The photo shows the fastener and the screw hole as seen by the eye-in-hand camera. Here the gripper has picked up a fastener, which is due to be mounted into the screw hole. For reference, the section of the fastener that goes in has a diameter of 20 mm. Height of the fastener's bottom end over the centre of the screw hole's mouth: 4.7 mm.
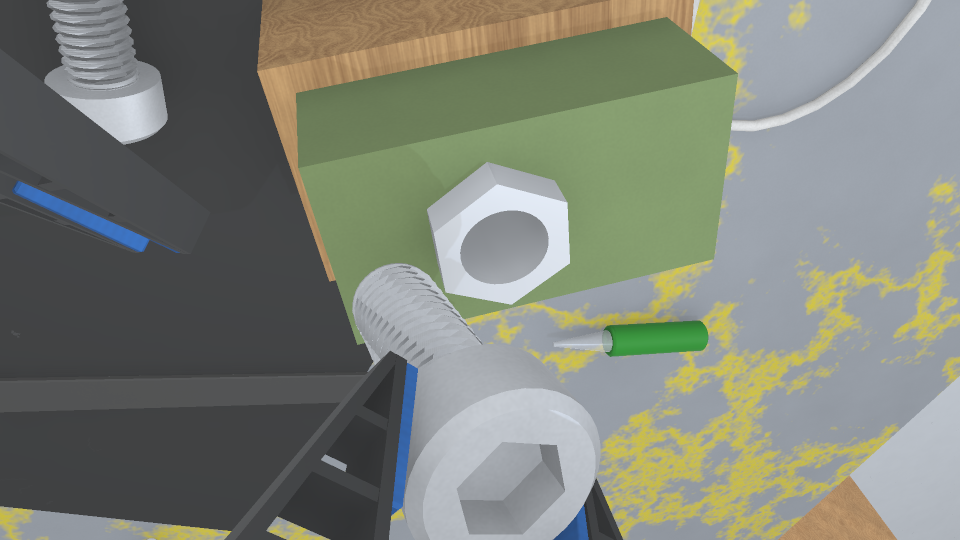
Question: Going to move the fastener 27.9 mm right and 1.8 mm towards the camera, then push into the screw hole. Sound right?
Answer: No. Tilt the fastener's back end 12° left and 13° away from the camera, pivoting on its tip. Then make that move, and slide it straight in.
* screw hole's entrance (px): (504, 248)
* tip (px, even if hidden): (394, 301)
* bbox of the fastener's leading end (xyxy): [354, 264, 431, 337]
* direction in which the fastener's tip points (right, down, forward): [-0.36, -0.36, 0.86]
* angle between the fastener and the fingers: 25°
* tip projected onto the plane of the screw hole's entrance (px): (391, 288)
